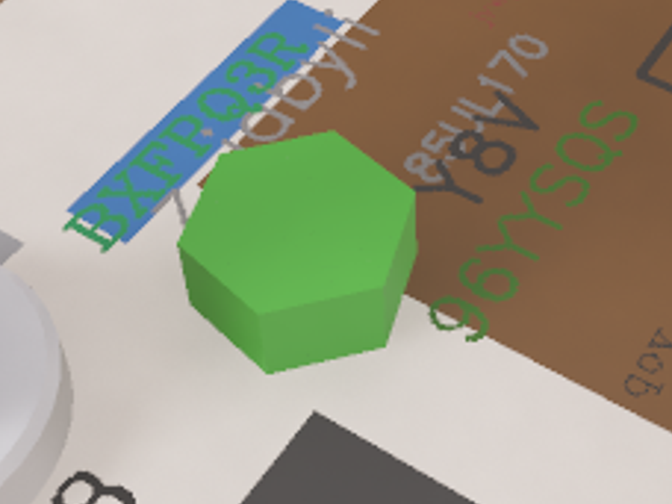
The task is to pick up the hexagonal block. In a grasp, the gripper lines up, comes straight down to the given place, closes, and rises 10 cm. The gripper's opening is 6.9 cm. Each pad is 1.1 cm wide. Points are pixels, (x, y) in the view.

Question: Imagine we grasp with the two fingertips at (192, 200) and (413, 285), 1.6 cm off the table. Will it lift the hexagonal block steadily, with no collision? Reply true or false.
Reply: true
